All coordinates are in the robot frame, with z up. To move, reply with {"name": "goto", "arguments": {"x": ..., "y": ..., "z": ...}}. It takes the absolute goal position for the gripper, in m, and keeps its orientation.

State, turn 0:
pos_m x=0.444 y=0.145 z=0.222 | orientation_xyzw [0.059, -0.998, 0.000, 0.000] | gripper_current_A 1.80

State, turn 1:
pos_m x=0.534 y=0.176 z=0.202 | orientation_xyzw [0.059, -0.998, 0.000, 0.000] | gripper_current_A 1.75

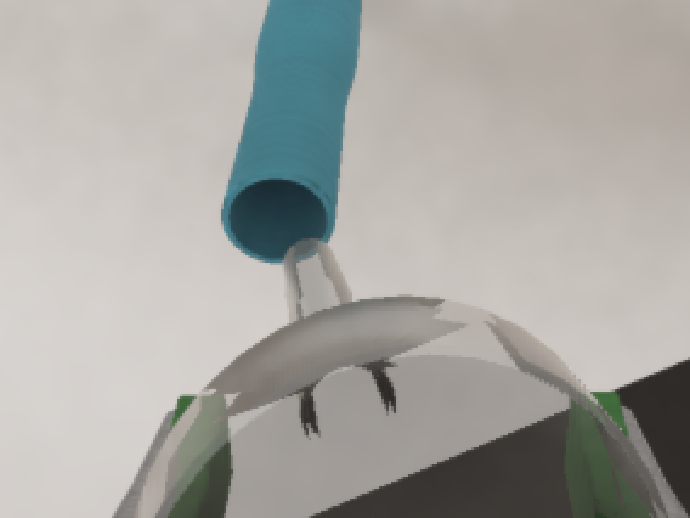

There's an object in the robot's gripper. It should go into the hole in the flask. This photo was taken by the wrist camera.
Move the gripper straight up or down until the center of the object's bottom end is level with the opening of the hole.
{"name": "goto", "arguments": {"x": 0.534, "y": 0.176, "z": 0.190}}
